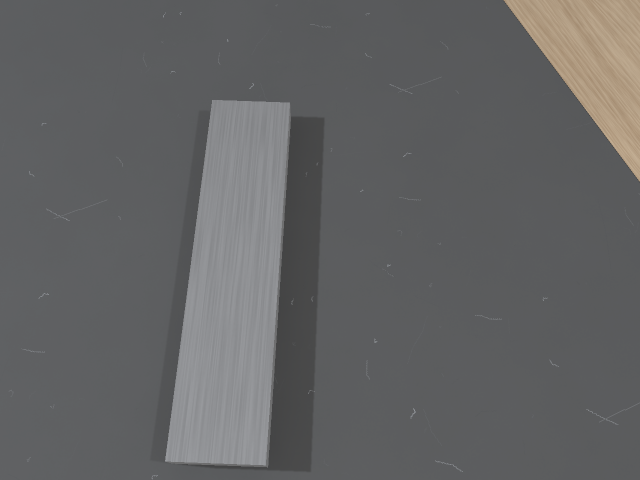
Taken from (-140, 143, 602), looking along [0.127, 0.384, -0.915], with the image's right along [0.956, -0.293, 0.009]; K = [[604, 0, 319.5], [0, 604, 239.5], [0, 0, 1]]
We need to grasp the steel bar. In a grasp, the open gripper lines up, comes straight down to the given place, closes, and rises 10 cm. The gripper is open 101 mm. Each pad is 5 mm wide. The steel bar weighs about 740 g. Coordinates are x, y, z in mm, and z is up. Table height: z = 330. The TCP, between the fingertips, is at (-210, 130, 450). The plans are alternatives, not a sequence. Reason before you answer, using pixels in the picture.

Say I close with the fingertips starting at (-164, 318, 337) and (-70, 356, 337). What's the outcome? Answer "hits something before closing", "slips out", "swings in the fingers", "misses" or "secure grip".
Open fingertips: (168, 162) and (322, 63)
Their height above the table: 7 mm
Way in: clear.
The fingers overlap it by 6 mm from their tips.
They meet a corner or a slope.
That's too steep for friction to hold.
Answer: slips out

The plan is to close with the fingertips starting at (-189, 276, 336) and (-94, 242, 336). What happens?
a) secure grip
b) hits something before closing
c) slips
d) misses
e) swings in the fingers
Open fingertips: (133, 249) and (345, 258)
Their height above the table: 6 mm
Way in: clear.
The fingers overlap it by 8 mm from their tips.
Width at the pads: 40 mm
Once gripped, the pads press on it head-on.
Weight: about 740 g
Center of mass: (237, 264), 6 mm horizontally from the middle of where it's gripped
The pads can hold that.
Answer: a

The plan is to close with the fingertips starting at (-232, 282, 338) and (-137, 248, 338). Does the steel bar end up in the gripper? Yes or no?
Open fingertips: (39, 260) and (254, 270)
Their height above the table: 8 mm
Way in: a finger hits the steel bar at (253, 269).
Answer: No

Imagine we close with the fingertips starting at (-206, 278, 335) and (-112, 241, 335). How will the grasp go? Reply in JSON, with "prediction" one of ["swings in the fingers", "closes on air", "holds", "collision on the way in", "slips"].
Open fingertips: (98, 254) and (310, 271)
Their height above the table: 5 mm
Way in: clear.
The fingers overlap it by 8 mm from their tips.
Width at the pads: 40 mm
Once gripped, the pads press on it head-on.
Weight: about 740 g
Center of mass: (237, 264), 3 mm horizontally from the middle of where it's gripped
The pads can hold that.
Answer: {"prediction": "holds"}

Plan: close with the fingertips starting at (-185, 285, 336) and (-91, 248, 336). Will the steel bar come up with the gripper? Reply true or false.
Open fingertips: (138, 230) and (346, 246)
Their height above the table: 6 mm
Way in: clear.
The fingers overlap it by 7 mm from their tips.
Width at the pads: 40 mm
Once gripped, the pads press on it head-on.
Weight: about 740 g
Center of mass: (237, 264), 14 mm horizontally from the middle of where it's gripped
The pads can hold that.
Answer: true

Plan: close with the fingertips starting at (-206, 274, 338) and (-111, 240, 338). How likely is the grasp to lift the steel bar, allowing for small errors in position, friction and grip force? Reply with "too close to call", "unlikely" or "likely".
Open fingertips: (96, 260) and (312, 270)
Their height above the table: 8 mm
Way in: clear.
The fingers overlap it by 5 mm from their tips.
Width at the pads: 40 mm
Once gripped, the pads press on it head-on.
Weight: about 740 g
Center of mass: (237, 264), 2 mm horizontally from the middle of where it's gripped
The pads can hold that.
Answer: likely
